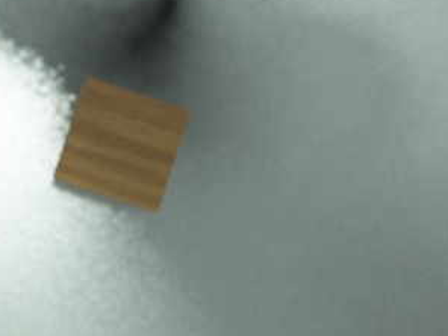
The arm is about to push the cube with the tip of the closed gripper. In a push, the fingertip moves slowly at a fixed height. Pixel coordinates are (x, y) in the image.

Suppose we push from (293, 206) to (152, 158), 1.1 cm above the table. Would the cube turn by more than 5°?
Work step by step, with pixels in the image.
In the image, it goes mostly left.
The center of mass is at (117, 146).
The push's line passes through the center of mass.
Pushing left, through the center of mass, slides it with almost no turn.
Answer: No.
